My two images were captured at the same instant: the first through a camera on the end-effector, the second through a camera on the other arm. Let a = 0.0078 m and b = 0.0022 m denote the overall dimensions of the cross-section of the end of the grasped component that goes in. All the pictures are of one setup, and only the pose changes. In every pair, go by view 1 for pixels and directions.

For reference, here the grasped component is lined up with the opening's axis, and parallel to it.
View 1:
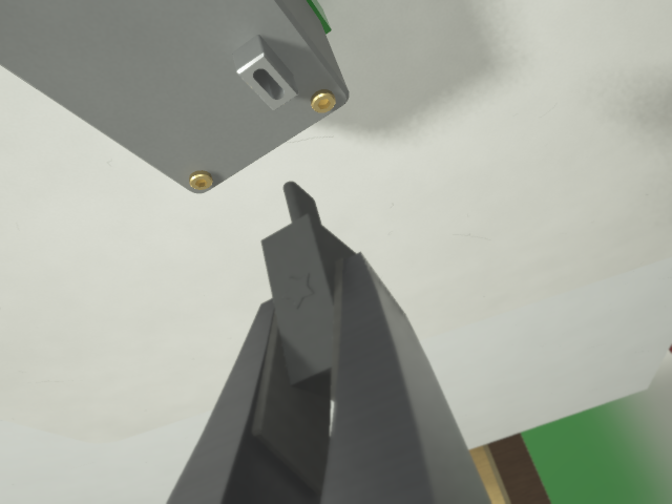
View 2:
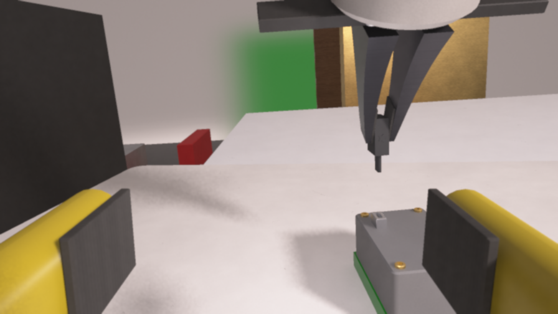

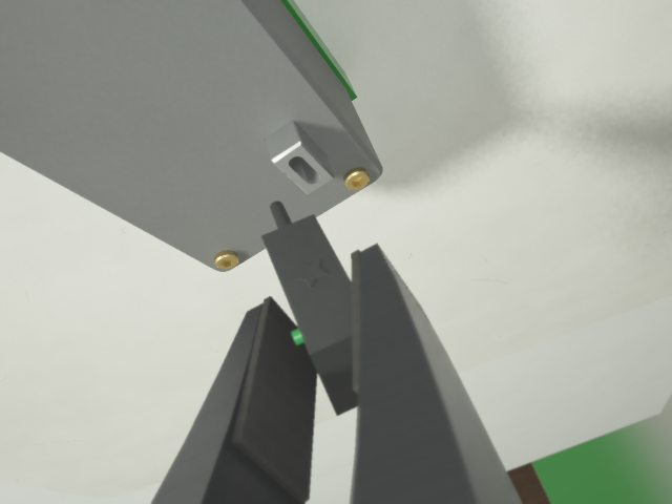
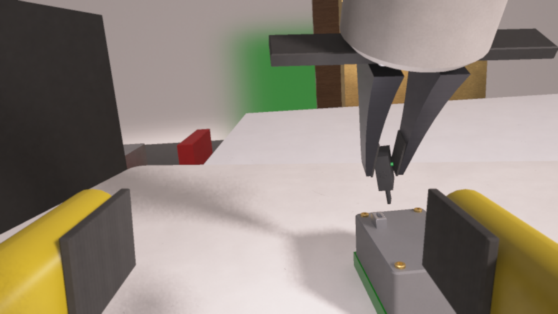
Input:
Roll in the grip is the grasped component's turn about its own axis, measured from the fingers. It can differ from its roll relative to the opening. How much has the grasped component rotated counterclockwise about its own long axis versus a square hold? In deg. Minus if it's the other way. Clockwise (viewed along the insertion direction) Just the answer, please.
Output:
-21
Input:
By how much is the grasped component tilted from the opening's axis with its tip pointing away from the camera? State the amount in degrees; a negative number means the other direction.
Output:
+9
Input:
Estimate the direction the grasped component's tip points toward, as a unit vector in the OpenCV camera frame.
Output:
[-0.35, -0.64, 0.68]
